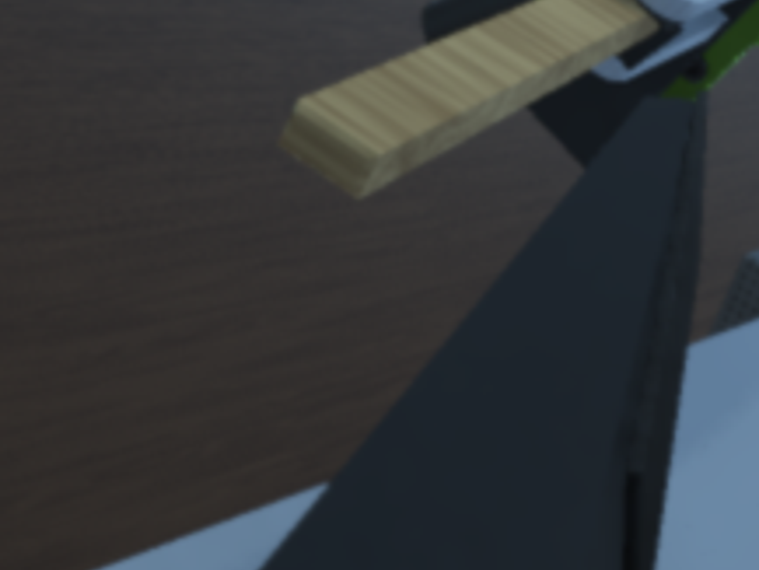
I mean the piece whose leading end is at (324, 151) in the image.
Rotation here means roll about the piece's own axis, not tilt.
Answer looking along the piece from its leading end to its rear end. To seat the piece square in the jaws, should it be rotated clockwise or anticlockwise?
Clockwise
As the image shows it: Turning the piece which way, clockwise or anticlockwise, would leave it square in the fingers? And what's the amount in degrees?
Clockwise, 16 degrees
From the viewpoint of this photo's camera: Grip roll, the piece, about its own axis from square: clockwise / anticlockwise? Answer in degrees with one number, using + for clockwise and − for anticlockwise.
-16
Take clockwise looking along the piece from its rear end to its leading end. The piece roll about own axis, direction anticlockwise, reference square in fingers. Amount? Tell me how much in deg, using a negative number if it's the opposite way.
-16
